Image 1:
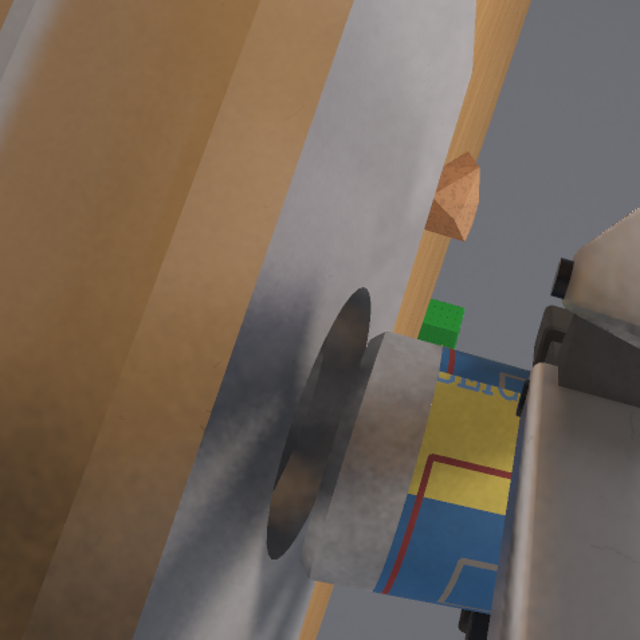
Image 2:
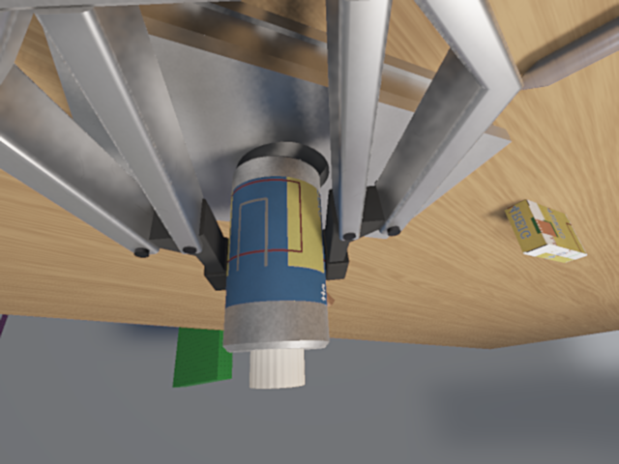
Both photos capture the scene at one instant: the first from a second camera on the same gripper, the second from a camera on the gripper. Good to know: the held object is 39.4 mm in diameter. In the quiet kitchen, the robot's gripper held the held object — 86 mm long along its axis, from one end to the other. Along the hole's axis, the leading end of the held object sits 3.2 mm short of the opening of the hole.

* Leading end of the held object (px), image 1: [338, 445]
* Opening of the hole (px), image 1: [326, 417]
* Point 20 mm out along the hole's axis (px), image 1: [447, 448]
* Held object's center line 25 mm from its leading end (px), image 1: [488, 481]
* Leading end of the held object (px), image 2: [276, 177]
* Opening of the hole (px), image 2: [283, 174]
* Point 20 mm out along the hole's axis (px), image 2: [285, 211]
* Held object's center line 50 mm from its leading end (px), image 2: [277, 285]
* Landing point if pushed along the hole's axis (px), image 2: [276, 172]
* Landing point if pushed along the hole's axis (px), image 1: [318, 440]
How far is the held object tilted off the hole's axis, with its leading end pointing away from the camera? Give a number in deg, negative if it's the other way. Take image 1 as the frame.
-6
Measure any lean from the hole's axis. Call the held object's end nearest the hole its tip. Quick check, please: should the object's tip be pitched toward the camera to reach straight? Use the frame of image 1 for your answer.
No
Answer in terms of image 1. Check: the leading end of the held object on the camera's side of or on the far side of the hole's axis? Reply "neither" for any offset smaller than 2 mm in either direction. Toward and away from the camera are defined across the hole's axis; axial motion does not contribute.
neither
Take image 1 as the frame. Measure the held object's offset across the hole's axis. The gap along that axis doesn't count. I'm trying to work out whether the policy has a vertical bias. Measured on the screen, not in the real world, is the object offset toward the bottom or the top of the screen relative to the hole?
Bottom
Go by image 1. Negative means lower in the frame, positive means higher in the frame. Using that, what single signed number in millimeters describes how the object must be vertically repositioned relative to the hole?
+3.7 mm
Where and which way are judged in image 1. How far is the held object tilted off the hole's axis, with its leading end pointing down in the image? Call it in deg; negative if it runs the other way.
1
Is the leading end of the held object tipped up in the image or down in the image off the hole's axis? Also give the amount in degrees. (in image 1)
Down, 1°
